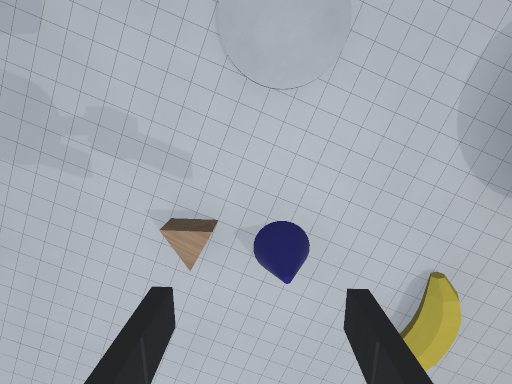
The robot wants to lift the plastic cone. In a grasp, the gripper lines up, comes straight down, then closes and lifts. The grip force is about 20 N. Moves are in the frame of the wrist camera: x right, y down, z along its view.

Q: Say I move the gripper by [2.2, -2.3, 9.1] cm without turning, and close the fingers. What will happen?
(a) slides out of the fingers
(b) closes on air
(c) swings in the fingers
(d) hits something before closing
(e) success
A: b

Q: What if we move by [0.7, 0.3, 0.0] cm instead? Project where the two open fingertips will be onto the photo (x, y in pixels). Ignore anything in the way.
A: [192, 314] and [362, 316]

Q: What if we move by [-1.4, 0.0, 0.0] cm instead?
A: [138, 306] and [309, 308]

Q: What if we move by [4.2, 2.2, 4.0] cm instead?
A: [271, 315] and [395, 316]

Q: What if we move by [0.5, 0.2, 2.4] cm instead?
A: [198, 288] and [337, 290]
